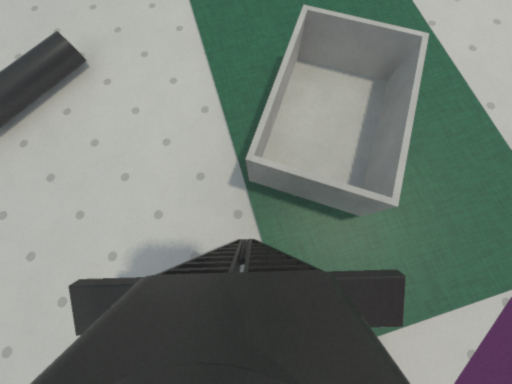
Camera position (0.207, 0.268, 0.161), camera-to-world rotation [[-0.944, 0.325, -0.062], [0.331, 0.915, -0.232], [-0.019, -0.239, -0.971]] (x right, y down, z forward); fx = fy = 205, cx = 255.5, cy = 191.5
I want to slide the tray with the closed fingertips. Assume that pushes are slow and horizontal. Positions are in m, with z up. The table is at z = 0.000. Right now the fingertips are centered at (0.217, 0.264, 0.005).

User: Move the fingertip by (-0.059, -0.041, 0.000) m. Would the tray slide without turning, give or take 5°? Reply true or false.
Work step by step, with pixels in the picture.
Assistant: The push goes from (246, 241) to (299, 167).
In the picture, it goes mostly up.
The center of mass is at (330, 117). Projected to the push's height, it's at (325, 124).
The push's line passes through the center of mass.
Pushing up, through the center of mass, slides it with almost no turn.
Answer: true

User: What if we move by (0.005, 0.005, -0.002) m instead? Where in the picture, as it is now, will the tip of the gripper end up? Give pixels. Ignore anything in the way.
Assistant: (243, 250)
